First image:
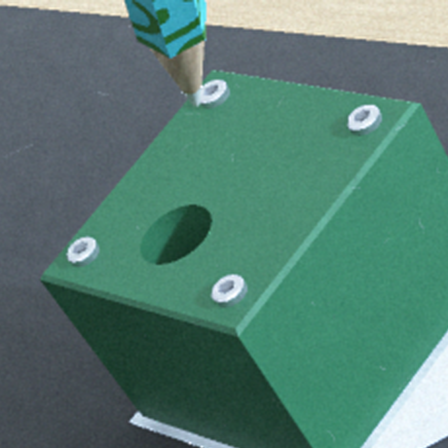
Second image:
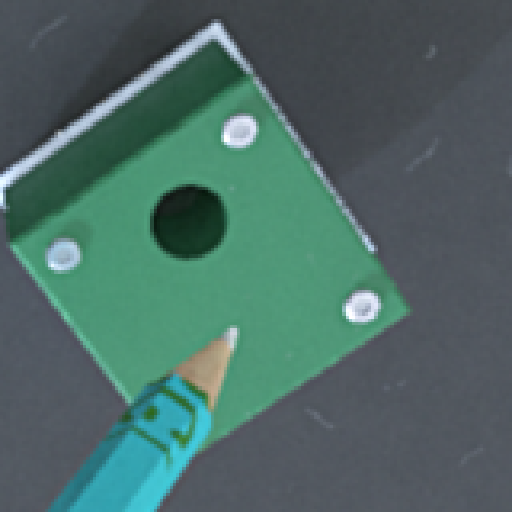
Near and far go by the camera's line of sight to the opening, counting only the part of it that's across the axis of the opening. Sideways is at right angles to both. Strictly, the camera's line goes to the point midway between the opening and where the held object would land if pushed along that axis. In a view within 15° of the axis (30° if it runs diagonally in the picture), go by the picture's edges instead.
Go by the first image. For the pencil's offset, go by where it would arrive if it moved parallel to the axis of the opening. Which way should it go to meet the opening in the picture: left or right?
Left
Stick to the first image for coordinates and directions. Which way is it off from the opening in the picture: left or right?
Right
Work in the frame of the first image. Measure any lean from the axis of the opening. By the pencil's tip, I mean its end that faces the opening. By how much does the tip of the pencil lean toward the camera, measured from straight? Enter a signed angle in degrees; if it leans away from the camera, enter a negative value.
-30°
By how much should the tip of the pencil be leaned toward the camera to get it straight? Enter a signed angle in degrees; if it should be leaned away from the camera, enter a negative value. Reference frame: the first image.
30°
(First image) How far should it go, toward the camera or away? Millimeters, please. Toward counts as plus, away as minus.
+3.1 mm
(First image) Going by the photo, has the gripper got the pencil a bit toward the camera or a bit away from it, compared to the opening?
A bit away from the camera, 3.1 mm.
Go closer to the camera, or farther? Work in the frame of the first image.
Closer.
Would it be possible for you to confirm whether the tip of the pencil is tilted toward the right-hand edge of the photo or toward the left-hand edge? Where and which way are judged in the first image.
It is tilted toward the left-hand edge.
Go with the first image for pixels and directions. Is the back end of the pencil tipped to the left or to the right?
right
